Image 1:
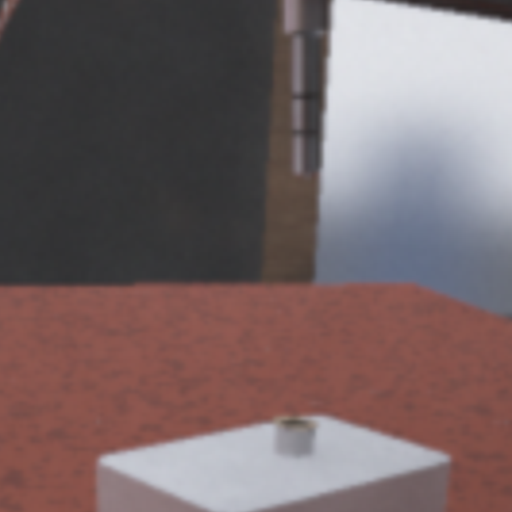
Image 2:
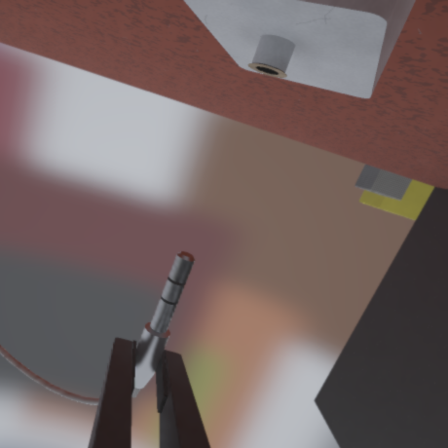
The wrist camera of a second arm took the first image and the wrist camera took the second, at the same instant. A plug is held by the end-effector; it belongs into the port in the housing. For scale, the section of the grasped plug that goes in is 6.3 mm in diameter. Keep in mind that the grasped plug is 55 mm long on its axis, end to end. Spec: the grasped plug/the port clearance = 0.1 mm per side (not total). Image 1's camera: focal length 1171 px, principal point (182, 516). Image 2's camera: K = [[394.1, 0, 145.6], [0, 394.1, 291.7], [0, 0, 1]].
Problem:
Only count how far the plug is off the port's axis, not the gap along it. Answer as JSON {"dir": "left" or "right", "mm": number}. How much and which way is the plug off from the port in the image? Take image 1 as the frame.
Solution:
{"dir": "left", "mm": 1}
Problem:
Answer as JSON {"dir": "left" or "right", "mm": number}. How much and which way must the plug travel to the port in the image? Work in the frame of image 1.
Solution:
{"dir": "right", "mm": 1}
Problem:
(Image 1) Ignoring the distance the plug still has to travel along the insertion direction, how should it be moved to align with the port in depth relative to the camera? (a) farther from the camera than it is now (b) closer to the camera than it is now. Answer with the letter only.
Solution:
b
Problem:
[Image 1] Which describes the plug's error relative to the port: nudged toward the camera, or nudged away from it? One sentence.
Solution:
It's nudged away from the camera.
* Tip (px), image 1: (306, 176)
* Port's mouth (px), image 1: (295, 423)
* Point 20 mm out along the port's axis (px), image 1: (301, 339)
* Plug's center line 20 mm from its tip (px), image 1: (307, 81)
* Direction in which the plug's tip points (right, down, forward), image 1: [0.03, 0.94, 0.34]
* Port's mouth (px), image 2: (267, 70)
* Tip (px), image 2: (187, 254)
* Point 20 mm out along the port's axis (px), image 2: (239, 145)
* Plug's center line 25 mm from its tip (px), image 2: (162, 318)
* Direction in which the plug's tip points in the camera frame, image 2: [0.30, -0.85, -0.42]
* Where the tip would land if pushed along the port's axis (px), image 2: (253, 65)
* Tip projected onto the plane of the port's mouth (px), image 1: (291, 418)
